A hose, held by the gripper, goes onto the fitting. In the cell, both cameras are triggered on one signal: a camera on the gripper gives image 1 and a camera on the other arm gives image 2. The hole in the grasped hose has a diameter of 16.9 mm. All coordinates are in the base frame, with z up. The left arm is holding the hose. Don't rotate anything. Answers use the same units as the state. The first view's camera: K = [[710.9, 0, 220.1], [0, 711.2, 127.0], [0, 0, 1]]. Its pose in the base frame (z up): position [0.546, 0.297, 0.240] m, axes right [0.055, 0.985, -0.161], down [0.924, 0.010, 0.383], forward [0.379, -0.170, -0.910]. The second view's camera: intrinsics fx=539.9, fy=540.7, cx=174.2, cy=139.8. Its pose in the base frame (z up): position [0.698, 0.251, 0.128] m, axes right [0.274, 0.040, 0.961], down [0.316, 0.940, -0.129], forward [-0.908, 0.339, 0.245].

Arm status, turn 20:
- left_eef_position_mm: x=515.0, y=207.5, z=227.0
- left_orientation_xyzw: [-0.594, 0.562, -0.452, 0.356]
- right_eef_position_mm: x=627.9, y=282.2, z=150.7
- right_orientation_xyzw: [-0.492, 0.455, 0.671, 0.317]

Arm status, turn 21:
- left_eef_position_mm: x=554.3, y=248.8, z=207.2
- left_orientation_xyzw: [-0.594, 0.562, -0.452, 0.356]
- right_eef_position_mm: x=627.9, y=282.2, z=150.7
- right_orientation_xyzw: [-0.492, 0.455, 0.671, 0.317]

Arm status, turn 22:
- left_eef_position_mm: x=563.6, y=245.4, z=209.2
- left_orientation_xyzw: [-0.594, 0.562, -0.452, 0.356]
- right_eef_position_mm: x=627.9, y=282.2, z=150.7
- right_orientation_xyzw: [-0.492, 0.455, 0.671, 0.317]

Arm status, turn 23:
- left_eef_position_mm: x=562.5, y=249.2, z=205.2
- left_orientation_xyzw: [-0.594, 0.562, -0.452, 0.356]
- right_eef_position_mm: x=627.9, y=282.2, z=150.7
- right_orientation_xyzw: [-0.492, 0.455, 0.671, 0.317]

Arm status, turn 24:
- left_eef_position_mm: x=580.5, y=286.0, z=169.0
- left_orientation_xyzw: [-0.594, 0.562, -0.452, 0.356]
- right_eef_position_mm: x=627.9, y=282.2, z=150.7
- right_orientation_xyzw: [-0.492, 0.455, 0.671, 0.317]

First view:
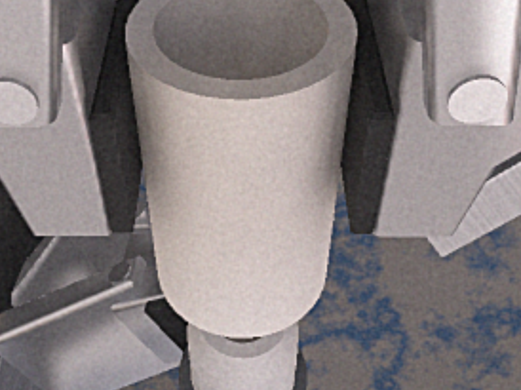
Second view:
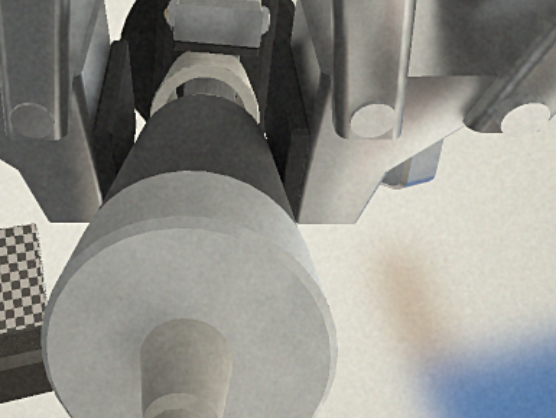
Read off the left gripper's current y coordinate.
286.0
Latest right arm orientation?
[-0.492, 0.455, 0.671, 0.317]
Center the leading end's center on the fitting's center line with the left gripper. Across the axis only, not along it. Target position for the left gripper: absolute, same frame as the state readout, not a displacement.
x=580.5, y=286.1, z=169.1
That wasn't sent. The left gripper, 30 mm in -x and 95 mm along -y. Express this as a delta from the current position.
x=-30.0, y=-95.0, z=0.0
